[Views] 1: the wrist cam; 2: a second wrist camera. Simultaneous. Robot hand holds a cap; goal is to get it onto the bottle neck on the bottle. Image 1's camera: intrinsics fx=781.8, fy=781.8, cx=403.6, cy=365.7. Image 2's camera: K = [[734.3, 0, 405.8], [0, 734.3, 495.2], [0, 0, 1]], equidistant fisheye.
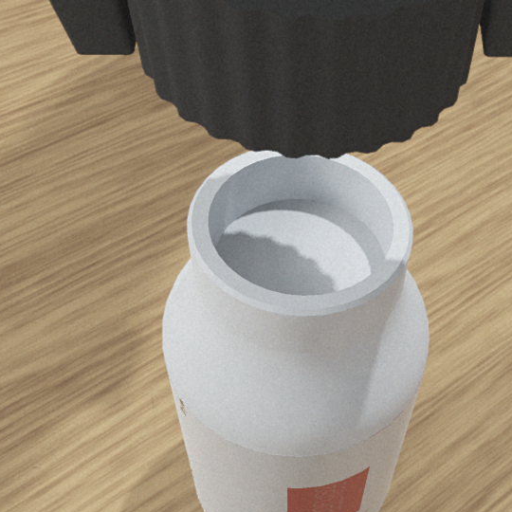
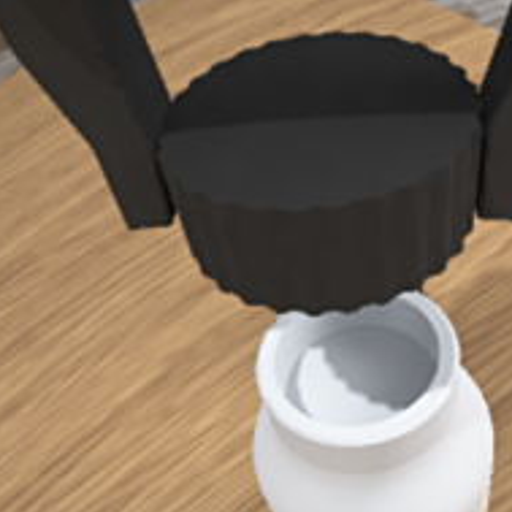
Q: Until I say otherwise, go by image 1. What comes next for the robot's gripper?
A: Move the cap 1 mm further from the camera. Then push it straight on.
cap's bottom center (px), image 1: [308, 38]
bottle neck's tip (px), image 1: [302, 221]
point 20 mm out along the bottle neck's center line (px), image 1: [304, 148]
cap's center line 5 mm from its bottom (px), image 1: [308, 10]
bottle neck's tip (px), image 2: [356, 353]
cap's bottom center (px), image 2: [329, 206]
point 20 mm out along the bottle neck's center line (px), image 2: [345, 297]
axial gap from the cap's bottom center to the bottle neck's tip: 44 mm
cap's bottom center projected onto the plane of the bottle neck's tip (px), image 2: [355, 349]
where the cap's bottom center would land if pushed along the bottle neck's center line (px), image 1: [302, 225]
